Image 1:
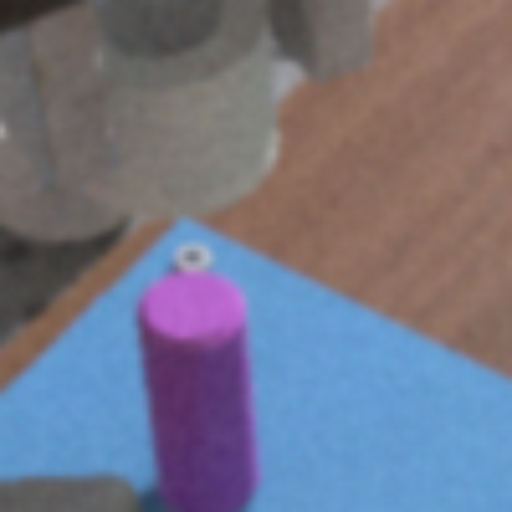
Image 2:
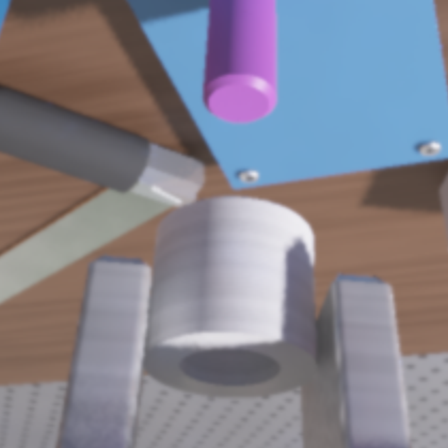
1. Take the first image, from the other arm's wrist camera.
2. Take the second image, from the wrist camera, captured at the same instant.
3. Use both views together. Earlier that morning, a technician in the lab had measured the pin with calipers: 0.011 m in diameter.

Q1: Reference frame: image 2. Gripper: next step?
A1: It's lined up and straight, so slide it straight on.
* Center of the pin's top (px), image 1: (189, 304)
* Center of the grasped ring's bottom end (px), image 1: (172, 147)
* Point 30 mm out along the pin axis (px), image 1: (166, 85)
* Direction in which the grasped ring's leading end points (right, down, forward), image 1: [-0.02, 0.69, 0.73]
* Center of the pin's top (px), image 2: (239, 104)
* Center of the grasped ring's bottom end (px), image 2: (234, 237)
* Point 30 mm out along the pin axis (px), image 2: (232, 295)
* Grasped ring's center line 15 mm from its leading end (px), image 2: (230, 353)
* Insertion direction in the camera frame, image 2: [0.03, -0.75, 0.66]
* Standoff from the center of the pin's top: 22.0 mm
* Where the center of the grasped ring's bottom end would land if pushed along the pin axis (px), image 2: (238, 104)
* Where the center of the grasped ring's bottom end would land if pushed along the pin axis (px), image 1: (189, 304)
